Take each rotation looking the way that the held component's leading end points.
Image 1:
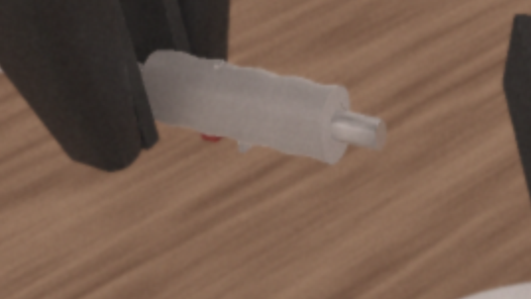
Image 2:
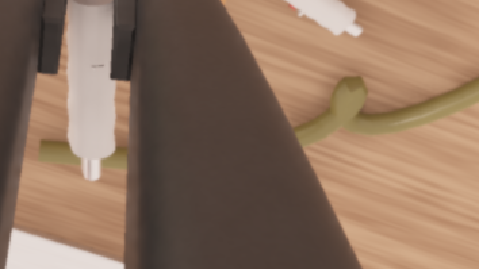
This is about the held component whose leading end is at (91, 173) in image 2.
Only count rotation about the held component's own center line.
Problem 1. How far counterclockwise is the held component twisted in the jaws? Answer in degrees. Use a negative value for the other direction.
14
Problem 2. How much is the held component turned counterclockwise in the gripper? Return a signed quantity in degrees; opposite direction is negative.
14
